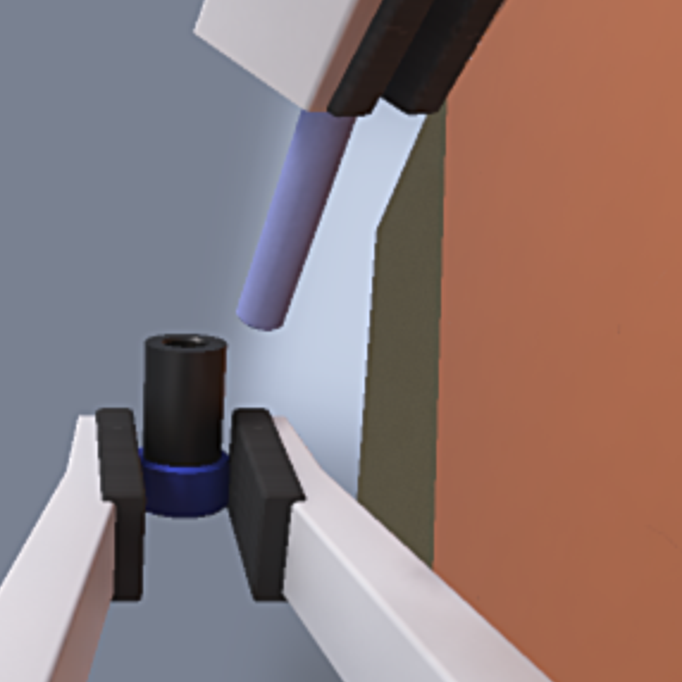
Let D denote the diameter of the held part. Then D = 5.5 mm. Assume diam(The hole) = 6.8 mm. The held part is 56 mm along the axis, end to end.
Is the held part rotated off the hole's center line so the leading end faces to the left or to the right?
Left
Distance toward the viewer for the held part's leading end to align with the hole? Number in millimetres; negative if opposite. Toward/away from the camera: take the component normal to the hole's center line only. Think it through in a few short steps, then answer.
Leading end at (258, 320), hole at (185, 342)
Gap along the axis ≈ 13.3 mm
Pushed straight in, it lands at (252, 432)
Its miss has a component of 85.3 px toward the viewer
Scale that way ≈ 1.81 px/mm
Offset = 85.3 / 1.81 = 47.1 mm
Answer: -47.1
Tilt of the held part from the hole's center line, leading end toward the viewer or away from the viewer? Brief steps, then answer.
If it were straight, the held part would be seen about 79° from end-on
It's seen about 64° from end-on
Its tail end leans 79 - 64 = 15° toward the viewer, so its leading end points away from the viewer
Answer: Away
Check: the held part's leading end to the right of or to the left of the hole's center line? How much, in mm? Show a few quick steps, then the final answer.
Leading end at (258, 320), hole at (185, 342)
Gap along the axis ≈ 13.3 mm
Pushed straight in, it lands at (252, 432)
Its miss has a component of 68.8 px to the right
Scale that way ≈ 7.25 px/mm
Offset = 68.8 / 7.25 = 9.5 mm
Answer: Right, 9.5 mm
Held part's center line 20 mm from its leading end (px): (315, 153)
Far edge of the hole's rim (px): (186, 337)
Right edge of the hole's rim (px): (207, 343)
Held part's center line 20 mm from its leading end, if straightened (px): (269, 138)
